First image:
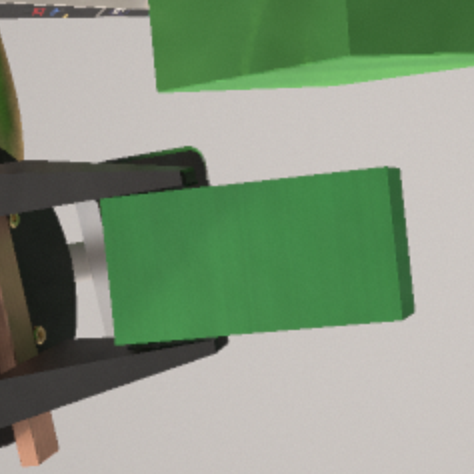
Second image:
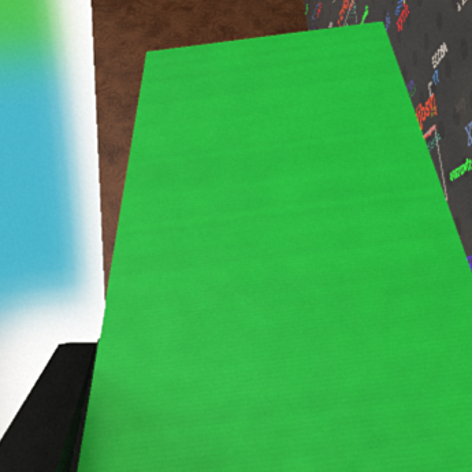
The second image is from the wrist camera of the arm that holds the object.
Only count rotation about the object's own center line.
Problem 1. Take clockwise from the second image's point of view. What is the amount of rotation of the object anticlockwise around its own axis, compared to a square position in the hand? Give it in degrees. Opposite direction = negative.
+8
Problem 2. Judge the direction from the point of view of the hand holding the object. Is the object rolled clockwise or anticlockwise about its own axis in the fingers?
Anticlockwise
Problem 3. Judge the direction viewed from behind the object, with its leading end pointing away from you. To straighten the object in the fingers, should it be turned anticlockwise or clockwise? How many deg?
Clockwise, 8°
